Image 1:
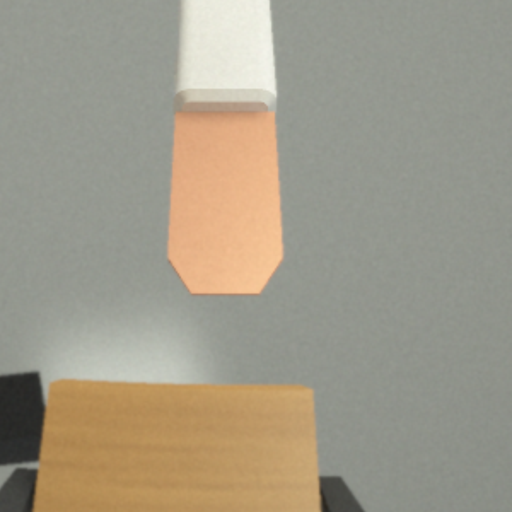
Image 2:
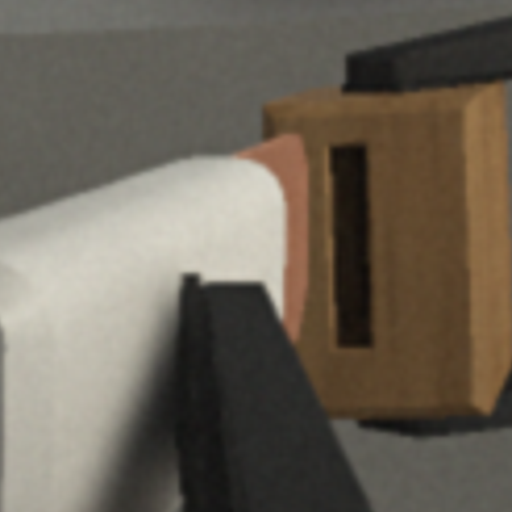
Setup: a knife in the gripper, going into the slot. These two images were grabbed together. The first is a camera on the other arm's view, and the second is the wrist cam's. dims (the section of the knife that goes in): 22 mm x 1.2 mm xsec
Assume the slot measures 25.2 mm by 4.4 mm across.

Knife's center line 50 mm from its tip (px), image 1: (224, 103)

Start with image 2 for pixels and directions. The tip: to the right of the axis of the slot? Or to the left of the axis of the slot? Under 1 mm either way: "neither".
neither

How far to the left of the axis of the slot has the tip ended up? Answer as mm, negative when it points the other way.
0.6
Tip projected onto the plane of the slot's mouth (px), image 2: (344, 201)
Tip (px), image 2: (305, 228)
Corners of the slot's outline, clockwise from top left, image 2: (328, 146), (364, 145), (371, 348), (334, 349)
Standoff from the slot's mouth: 26.2 mm
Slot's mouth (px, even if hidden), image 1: (191, 420)
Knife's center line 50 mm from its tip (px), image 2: (211, 293)
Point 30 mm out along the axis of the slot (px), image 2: (305, 285)
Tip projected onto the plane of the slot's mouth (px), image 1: (225, 422)

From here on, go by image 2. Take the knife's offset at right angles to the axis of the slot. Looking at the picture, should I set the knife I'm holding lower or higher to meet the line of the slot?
lower

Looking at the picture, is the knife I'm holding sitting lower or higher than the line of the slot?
higher
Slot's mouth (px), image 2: (349, 248)
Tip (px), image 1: (225, 294)

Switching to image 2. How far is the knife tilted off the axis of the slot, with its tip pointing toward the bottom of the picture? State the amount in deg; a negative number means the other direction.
1

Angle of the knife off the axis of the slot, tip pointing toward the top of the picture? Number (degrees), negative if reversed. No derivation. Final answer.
-1

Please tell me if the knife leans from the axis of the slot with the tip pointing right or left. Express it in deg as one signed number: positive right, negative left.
-1
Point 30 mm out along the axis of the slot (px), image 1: (194, 275)
